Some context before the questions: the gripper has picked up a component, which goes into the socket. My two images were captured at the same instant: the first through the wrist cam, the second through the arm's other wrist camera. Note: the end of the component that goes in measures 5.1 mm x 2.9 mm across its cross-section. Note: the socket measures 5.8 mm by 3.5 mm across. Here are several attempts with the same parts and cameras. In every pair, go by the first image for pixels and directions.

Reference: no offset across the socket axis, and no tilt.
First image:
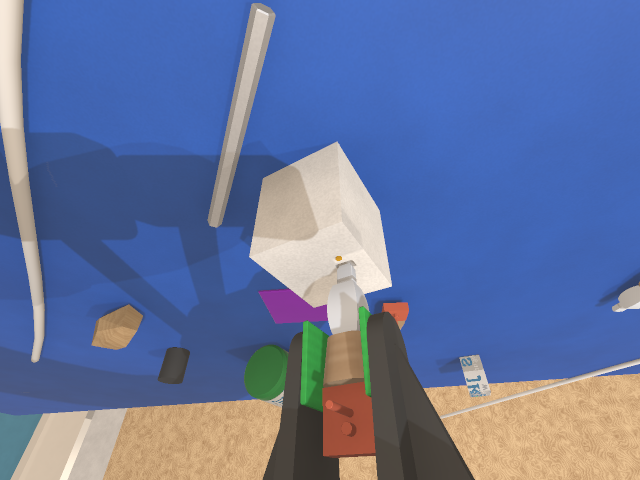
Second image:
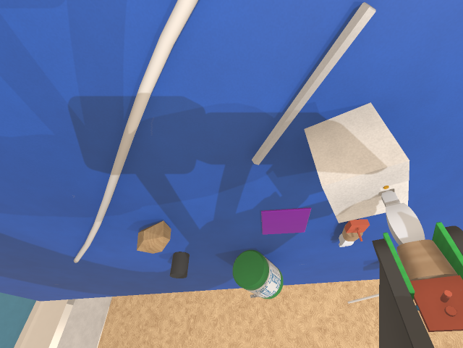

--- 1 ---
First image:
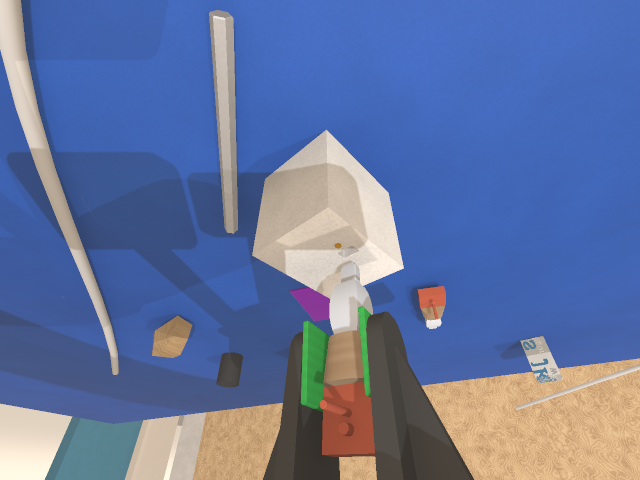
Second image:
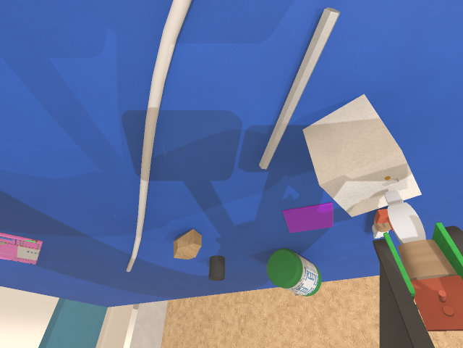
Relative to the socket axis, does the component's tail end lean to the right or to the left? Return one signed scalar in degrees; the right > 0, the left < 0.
-2

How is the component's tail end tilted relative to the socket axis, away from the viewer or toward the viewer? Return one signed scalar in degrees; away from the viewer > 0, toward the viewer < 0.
0

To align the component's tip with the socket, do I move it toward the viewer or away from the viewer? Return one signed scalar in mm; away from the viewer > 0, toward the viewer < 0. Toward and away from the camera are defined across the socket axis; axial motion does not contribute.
-3

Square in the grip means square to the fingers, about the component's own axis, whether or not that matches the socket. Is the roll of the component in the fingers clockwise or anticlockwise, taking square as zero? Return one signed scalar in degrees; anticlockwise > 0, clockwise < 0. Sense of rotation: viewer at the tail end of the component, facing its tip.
6
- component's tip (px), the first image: (349, 265)
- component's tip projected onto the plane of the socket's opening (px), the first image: (349, 258)
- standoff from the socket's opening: 2 mm

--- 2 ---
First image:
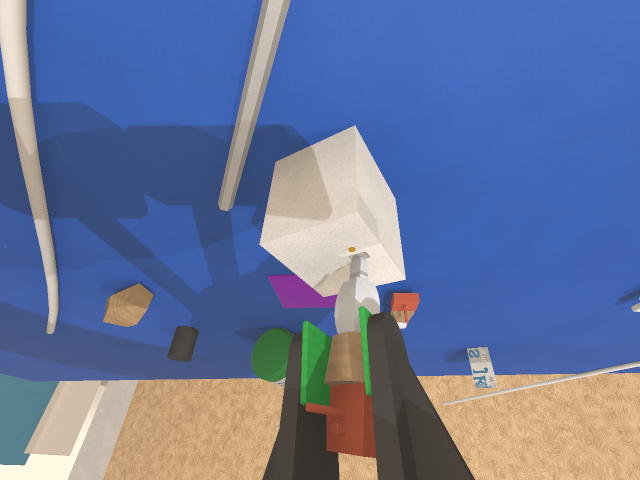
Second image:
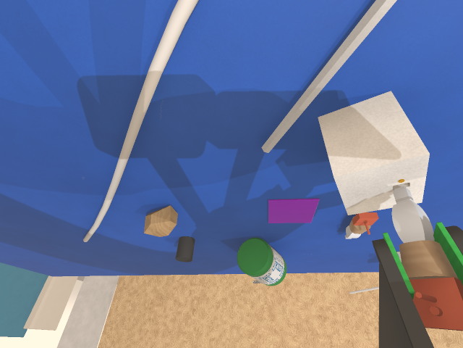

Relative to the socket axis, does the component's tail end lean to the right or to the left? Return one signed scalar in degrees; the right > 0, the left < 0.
-4

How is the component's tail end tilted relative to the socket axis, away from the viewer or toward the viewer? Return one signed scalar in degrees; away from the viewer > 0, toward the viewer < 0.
3

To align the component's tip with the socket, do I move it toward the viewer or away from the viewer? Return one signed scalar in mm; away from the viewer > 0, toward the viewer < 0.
-1

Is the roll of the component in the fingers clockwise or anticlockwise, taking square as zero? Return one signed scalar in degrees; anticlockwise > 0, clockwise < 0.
26
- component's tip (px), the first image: (359, 260)
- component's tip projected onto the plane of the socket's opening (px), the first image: (359, 259)
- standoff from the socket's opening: 0 mm

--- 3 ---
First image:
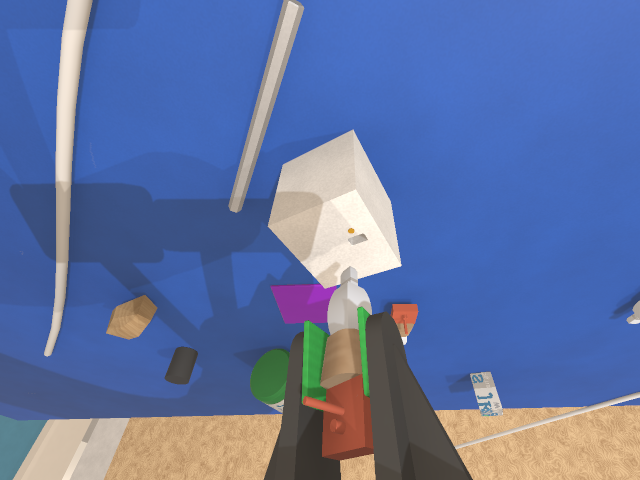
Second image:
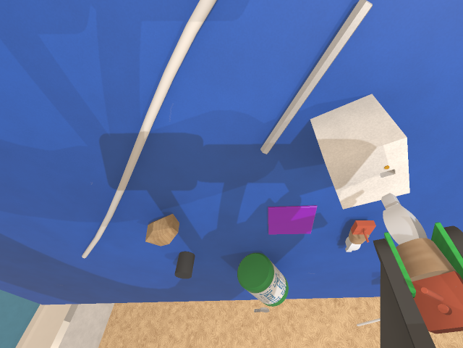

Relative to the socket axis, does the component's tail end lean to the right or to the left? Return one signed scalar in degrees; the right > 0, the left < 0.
0

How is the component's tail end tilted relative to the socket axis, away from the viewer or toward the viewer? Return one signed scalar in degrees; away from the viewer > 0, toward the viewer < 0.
0

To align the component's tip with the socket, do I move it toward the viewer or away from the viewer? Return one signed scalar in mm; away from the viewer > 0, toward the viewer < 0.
-3

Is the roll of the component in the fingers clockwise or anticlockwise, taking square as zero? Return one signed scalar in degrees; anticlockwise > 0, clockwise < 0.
24
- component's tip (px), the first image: (348, 270)
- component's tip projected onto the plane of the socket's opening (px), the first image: (348, 246)
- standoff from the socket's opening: 10 mm
